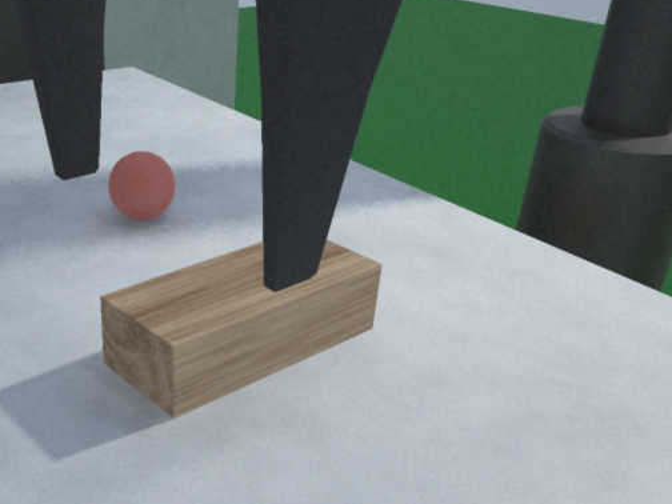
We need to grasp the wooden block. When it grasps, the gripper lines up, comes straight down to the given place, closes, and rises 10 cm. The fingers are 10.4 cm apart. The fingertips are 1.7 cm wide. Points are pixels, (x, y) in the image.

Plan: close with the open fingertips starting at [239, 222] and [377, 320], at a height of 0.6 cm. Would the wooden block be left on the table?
Yes.
